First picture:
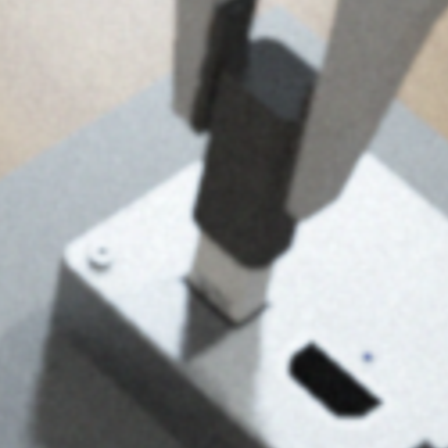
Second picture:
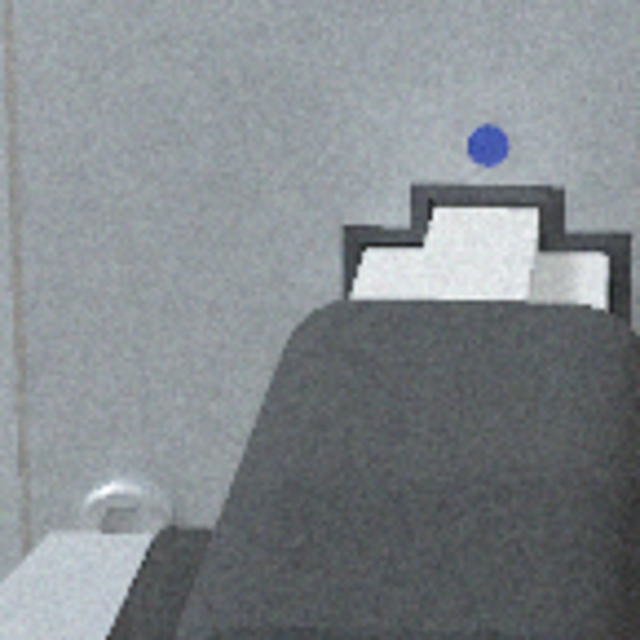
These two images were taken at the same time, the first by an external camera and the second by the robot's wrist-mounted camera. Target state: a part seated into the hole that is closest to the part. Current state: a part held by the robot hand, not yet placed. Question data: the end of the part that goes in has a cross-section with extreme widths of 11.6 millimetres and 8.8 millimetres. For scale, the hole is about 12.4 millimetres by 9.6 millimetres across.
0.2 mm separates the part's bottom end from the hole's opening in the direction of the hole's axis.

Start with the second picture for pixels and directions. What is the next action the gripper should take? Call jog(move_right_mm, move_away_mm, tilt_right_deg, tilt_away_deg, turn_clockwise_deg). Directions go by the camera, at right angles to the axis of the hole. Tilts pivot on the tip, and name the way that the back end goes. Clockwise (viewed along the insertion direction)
jog(0.0, 0.1, 0, 0, 0)
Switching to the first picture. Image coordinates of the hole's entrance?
[225, 292]
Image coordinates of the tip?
[226, 291]
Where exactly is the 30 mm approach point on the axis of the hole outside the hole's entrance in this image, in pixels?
[256, 169]
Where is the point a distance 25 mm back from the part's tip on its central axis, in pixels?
[251, 189]
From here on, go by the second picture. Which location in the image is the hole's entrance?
[486, 317]
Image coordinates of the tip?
[486, 315]
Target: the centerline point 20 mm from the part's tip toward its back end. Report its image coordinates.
[459, 461]
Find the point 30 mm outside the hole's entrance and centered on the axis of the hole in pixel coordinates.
[442, 554]
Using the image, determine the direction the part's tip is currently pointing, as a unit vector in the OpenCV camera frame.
[0.01, -0.28, 0.96]
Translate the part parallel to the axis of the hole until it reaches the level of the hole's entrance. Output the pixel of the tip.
[486, 314]
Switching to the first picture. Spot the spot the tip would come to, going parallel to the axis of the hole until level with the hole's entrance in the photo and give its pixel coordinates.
[226, 291]
